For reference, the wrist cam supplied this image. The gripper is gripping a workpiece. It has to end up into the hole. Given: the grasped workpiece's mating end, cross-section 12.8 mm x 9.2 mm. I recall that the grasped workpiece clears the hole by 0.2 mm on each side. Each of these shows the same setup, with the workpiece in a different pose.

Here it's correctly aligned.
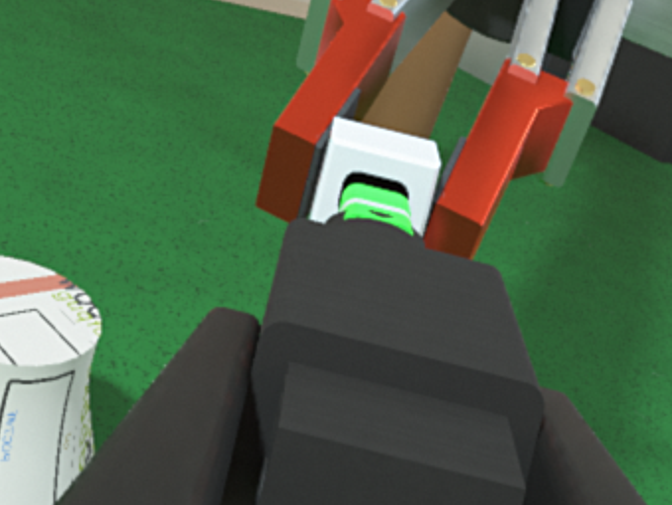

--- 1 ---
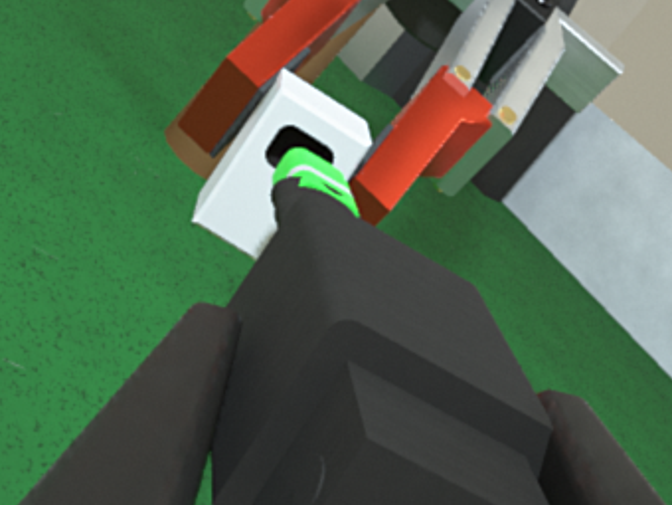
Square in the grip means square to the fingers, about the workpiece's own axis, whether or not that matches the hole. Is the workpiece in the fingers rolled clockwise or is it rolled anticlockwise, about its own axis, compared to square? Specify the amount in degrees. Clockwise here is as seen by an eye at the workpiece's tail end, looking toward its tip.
20° clockwise

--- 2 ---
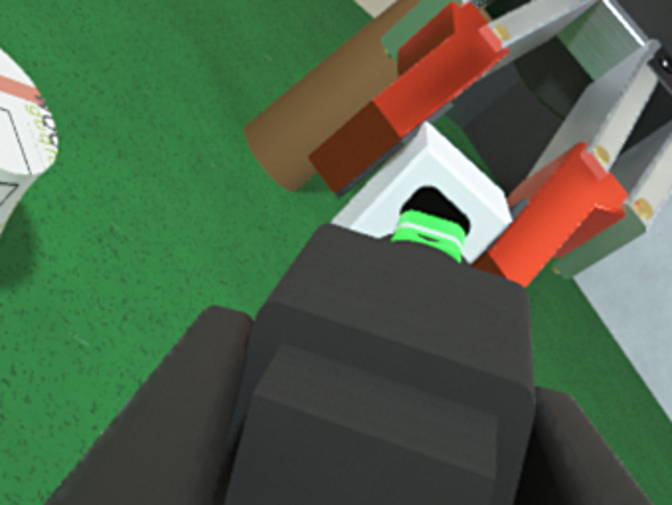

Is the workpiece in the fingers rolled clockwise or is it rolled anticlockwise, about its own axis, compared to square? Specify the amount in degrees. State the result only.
0°

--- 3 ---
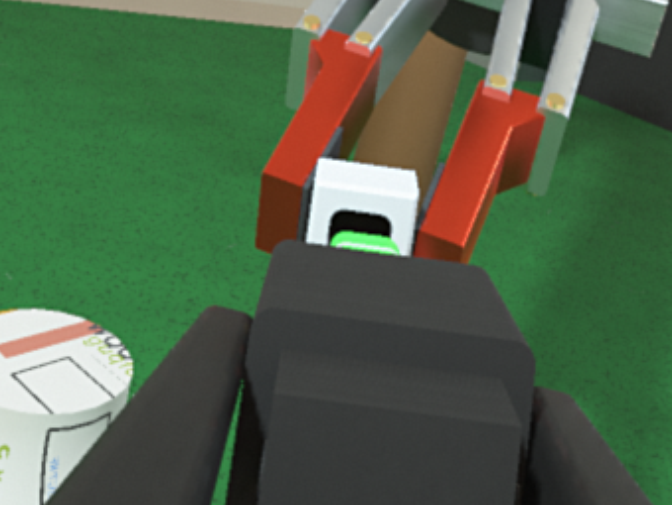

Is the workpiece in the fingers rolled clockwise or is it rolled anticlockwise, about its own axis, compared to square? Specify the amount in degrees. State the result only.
6° anticlockwise

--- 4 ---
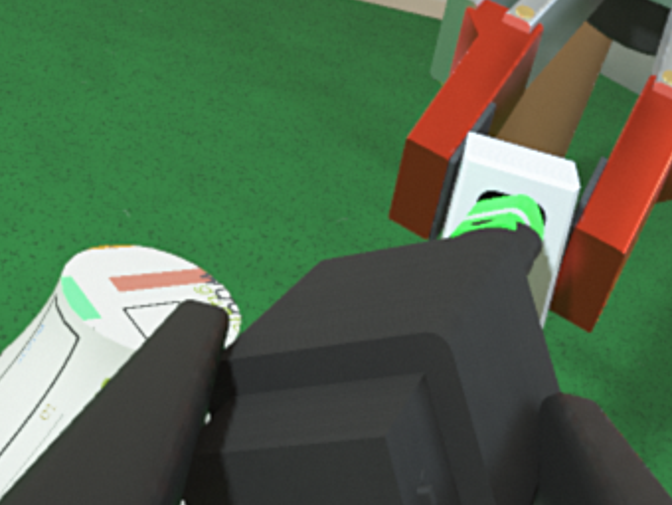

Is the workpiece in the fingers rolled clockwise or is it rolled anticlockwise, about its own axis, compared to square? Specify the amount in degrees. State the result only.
32° anticlockwise

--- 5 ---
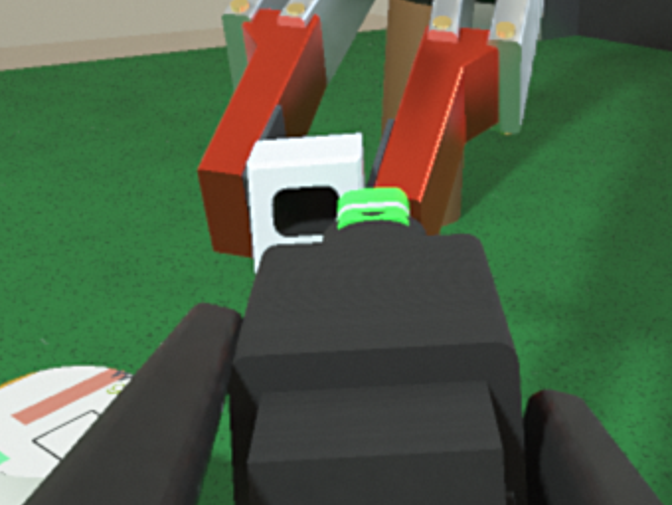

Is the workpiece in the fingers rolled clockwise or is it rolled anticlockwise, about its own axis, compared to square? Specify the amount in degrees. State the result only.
17° anticlockwise

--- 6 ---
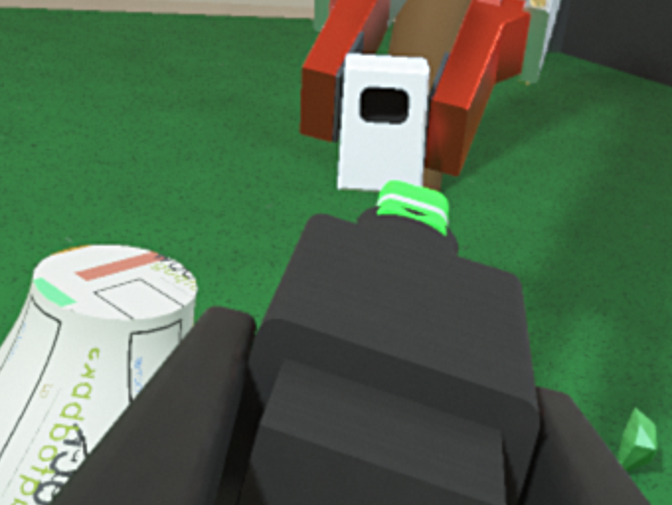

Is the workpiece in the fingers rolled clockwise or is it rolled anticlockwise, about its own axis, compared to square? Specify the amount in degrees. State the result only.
1° clockwise
